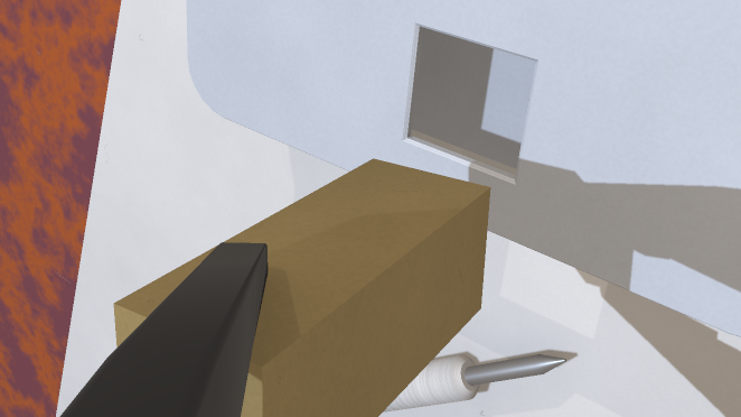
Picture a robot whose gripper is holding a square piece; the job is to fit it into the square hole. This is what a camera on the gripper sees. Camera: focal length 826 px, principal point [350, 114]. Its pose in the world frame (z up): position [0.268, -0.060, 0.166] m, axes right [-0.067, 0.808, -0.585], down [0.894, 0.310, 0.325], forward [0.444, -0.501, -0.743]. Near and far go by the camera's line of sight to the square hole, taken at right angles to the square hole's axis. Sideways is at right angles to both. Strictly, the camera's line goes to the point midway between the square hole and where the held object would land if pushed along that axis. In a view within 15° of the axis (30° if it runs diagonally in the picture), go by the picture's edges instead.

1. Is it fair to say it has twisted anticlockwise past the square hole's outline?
Yes

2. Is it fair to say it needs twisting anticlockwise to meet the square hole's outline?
No

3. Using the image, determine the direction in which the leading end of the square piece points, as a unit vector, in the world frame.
[0.10, -0.04, -0.99]

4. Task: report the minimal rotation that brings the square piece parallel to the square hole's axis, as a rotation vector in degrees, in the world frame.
[2, 6, 0]

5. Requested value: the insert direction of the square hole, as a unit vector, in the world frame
[0.00, 0.00, -1.00]

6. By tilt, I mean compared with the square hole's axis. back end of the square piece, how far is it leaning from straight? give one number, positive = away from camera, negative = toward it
-6°

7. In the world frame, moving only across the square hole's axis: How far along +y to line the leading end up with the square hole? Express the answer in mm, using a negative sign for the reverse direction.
-9.8
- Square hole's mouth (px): [465, 103]
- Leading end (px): [426, 232]
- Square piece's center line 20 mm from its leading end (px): [365, 279]
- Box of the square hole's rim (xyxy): [405, 27, 534, 180]
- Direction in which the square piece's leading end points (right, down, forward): [0.54, -0.25, 0.81]

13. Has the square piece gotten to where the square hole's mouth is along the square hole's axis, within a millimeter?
No
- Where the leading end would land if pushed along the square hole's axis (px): [501, 169]
